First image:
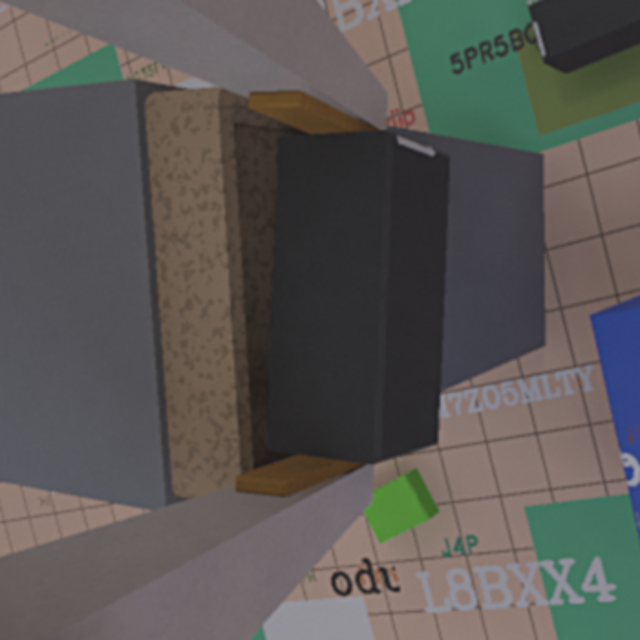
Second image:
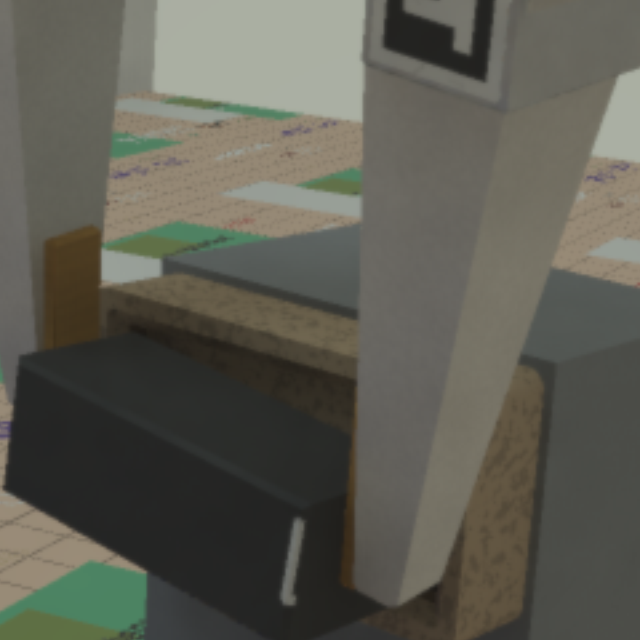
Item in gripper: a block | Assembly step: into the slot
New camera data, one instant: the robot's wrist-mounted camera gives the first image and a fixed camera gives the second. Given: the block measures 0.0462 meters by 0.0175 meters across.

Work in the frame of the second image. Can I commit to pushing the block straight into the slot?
Not yet. Twist the block 7.3 degrees counterclockwise, as seen from its back end. Then slide it straight in.
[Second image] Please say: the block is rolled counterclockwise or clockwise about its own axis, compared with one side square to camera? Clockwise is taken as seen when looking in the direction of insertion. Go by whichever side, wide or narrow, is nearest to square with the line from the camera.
Clockwise
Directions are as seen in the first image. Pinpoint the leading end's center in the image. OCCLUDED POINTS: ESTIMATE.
(307, 294)
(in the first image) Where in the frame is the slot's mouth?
(305, 294)
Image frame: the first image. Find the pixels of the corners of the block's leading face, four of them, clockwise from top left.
(277, 142), (344, 162), (333, 428), (266, 443)
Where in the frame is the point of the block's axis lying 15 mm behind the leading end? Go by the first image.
(388, 297)
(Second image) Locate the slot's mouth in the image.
(264, 460)
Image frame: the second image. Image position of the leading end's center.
(262, 462)
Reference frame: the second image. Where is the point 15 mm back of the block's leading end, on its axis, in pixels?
(175, 488)
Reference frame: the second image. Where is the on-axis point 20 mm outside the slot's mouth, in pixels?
(145, 496)
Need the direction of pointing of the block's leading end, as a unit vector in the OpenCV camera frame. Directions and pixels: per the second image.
[0.60, -0.16, 0.79]
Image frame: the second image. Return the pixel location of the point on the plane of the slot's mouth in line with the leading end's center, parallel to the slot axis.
(264, 461)
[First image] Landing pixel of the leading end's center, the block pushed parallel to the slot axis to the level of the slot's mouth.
(306, 294)
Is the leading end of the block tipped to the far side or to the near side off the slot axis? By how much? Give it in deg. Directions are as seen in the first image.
0.0 degrees
